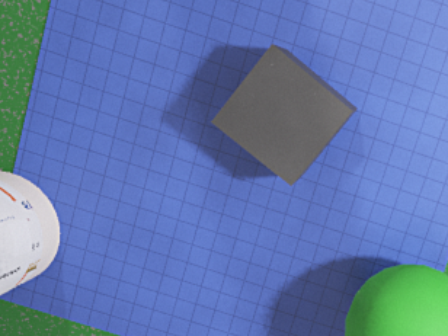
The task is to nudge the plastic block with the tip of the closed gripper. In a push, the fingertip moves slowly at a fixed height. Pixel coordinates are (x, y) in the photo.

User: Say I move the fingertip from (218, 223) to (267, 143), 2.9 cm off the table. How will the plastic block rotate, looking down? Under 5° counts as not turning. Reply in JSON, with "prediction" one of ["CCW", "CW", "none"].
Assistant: {"prediction": "none"}
